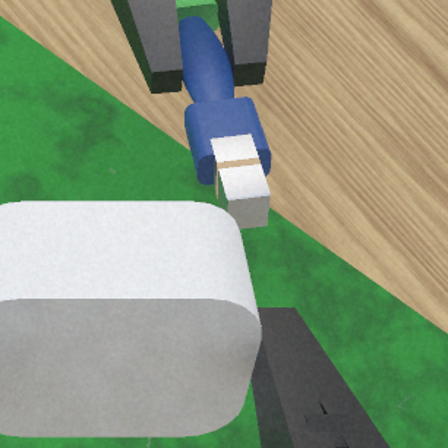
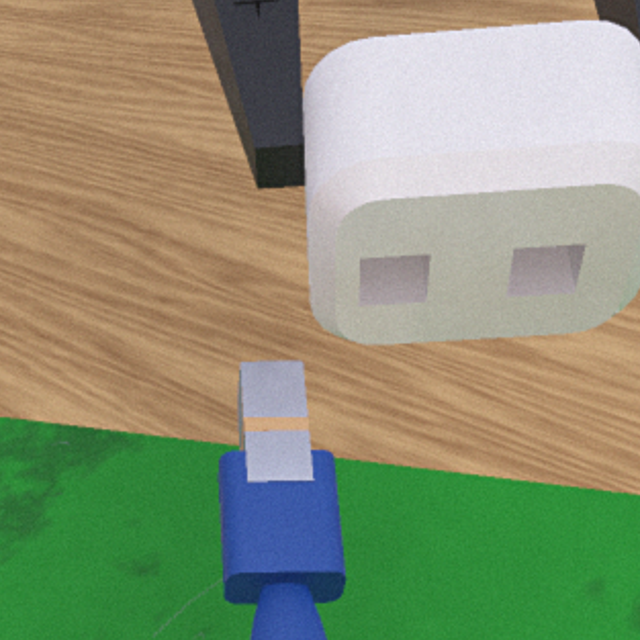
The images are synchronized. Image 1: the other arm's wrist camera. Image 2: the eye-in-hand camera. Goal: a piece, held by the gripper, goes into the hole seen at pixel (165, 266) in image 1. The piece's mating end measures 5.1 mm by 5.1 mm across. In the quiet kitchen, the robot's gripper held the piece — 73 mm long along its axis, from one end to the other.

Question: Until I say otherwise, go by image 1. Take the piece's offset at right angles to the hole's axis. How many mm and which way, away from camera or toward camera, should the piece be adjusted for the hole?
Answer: 3.2 mm toward the camera.
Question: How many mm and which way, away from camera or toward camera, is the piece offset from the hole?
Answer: 3.2 mm away from the camera.
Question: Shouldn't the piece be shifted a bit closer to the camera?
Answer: Yes
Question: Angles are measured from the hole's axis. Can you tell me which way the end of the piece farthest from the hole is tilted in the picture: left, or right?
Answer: Left
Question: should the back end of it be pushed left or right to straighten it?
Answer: right
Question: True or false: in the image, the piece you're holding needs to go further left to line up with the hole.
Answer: True
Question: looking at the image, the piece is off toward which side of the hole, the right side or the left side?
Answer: the right side
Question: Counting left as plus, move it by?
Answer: 10.4 mm
